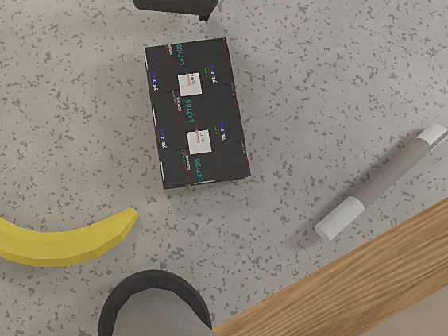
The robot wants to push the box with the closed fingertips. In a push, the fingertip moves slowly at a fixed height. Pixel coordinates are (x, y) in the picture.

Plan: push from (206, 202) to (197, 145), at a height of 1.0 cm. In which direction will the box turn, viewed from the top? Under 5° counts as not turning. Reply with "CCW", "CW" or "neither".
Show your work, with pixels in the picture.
In the picture, it goes mostly up.
The center of mass is at (194, 113).
The push's line passes through the center of mass.
Pushing up, through the center of mass, slides it with almost no turn.
Answer: neither
